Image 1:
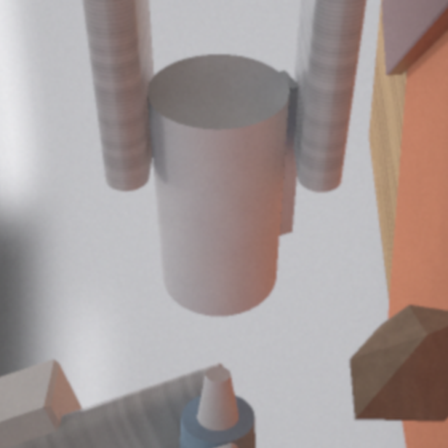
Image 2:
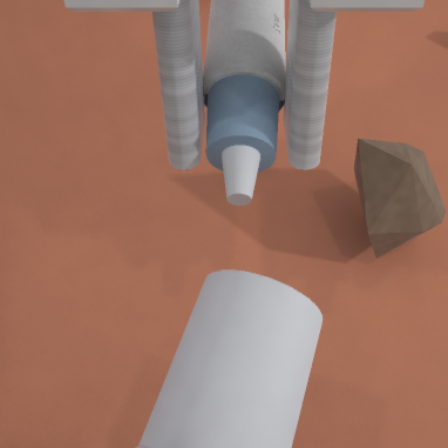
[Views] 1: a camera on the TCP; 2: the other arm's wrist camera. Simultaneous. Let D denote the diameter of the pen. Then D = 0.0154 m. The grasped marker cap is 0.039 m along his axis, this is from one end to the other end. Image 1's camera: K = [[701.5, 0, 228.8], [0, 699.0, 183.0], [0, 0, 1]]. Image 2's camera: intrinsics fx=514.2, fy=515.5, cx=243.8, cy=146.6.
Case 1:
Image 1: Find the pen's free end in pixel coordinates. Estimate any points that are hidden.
(218, 374)
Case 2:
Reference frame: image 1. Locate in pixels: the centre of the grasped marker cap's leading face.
(219, 273)
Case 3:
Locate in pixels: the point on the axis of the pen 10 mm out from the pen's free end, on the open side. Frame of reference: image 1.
(218, 328)
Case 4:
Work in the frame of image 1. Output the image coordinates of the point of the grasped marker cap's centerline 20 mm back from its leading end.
(219, 187)
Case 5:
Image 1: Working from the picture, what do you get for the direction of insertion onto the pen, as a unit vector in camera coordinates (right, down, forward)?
[-0.01, 0.92, 0.38]
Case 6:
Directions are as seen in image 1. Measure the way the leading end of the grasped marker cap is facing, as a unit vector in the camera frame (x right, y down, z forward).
[0.00, 0.77, 0.64]
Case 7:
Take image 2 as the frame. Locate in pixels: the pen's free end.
(239, 199)
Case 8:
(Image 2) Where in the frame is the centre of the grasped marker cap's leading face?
(262, 299)
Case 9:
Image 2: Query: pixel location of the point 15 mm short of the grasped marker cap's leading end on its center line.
(233, 392)
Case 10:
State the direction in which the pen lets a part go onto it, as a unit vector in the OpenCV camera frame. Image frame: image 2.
[0.03, -0.82, 0.57]
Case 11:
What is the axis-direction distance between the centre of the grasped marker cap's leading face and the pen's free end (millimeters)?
19
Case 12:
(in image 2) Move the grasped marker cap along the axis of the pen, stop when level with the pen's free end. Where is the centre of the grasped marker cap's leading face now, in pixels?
(264, 202)
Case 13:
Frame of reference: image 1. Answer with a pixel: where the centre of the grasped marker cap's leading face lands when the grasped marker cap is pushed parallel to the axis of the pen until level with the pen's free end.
(219, 358)
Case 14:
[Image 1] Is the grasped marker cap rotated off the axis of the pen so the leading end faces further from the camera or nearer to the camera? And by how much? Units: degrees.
17° further
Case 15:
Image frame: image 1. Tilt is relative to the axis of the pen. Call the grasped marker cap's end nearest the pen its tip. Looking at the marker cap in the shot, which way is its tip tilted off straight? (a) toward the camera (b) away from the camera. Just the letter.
b
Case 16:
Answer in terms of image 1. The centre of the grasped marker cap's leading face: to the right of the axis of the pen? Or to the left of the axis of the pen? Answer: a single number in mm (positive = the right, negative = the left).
0
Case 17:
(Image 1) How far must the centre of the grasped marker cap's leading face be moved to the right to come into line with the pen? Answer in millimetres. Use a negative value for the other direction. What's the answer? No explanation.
0
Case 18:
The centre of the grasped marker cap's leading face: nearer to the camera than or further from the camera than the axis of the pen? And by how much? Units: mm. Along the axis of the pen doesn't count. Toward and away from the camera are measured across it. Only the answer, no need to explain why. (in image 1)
5 mm further
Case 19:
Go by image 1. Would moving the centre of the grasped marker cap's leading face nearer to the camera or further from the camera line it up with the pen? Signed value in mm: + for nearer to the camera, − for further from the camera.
+5
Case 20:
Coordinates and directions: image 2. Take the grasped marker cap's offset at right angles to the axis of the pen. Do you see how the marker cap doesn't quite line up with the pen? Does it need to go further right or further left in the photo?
It needs to go further left.
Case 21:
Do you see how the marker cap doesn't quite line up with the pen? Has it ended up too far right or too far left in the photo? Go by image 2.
It's ended up too far right.
